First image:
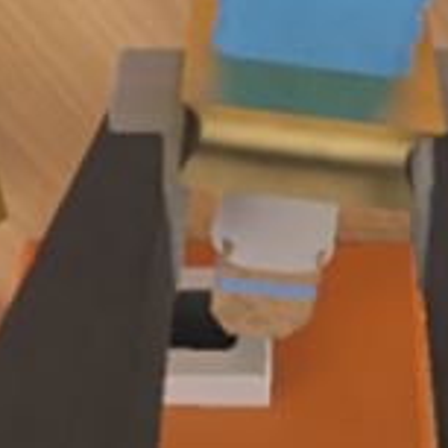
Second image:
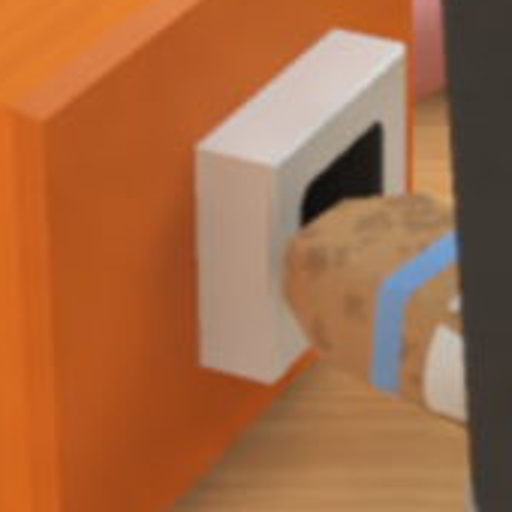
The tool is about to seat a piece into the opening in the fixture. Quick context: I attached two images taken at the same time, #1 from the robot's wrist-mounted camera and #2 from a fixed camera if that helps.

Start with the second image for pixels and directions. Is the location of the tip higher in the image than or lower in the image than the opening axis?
lower

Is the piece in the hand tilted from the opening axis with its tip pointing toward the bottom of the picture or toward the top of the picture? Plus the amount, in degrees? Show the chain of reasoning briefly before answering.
Tip at x=315, y=249
10 mm back along its center line: x=411, y=293
If it were straight, that would be at x=422, y=275
The difference has a component of 19.6 px toward the bottom of the picture
At about 12.18 px/mm, that's 19.6 / 12.18 = 1.6 mm
Its back end leans asin(1.6 / 10) = 9° that way, so its tip points toward the top of the picture
Answer: up, 9°

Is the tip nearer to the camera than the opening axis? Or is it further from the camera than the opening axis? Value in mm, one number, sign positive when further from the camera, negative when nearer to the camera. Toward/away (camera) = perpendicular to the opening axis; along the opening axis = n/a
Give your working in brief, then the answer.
The second image: tip at x=315, y=249, opening at x=342, y=210
The first image: tip at x=255, y=320, opening at x=188, y=319
Let g be the gap along the axis, d the offset away from the second image's camera, and s the offset downward in the second image
s ≈ 3.7 mm
In the second image it looks -1.5 mm out along the axis: 0.92 g + 0.4 d = -1.5
In the first image it looks 10.1 mm across the axis (right is positive): -0.74 d + 0.67 s = 10.1
Solving: g = 2.8 mm, d = -10.3 mm
Answer: -10.3

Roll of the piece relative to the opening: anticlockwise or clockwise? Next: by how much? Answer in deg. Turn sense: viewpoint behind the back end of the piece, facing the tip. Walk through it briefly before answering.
Across its tip, its midline runs from x=313, y=280 to x=317, y=218
Matched to the opening, that would run from x=313, y=280 to x=318, y=218
So it's rolled about 1° anticlockwise
Answer: anticlockwise, 1°

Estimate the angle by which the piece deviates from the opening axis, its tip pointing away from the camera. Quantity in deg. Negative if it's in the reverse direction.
5

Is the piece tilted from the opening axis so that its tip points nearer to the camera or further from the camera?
further
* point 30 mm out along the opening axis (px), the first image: x=173, y=186
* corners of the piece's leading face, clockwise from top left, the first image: x=228, y=302, x=283, y=308, x=283, y=339, x=226, y=333
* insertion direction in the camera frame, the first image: [0.00, 0.71, 0.71]
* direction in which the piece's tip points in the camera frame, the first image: [-0.16, 0.75, 0.64]
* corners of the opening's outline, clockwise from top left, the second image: x=302, y=193, x=381, y=121, x=380, y=227, x=303, y=303
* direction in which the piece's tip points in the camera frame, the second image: [-0.83, -0.30, 0.47]
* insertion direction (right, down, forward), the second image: [-0.91, -0.17, 0.37]
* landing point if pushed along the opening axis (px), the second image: x=285, y=242
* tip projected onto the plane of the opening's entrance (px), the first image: x=256, y=332

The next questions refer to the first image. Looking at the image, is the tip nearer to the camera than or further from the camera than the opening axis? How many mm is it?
nearer, 3.6 mm

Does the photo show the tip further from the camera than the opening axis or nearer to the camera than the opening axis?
nearer
